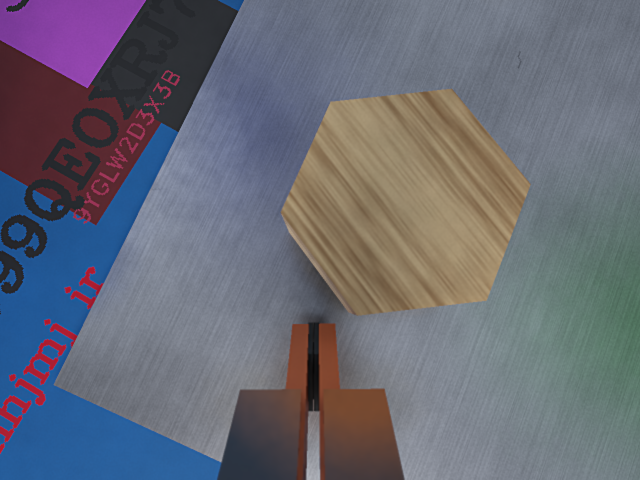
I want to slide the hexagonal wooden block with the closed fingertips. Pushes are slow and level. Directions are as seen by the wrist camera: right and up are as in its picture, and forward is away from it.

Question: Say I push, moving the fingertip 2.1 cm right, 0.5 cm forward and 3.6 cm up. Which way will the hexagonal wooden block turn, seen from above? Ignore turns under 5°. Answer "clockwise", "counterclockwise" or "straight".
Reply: straight

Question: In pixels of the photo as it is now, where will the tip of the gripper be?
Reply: (371, 248)
